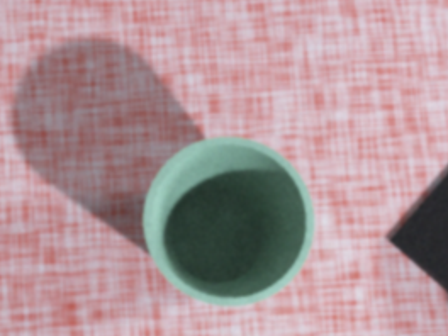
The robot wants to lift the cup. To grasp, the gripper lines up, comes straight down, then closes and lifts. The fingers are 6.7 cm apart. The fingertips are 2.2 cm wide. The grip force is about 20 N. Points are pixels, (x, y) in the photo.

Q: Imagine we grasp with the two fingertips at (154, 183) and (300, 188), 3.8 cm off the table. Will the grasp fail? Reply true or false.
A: true
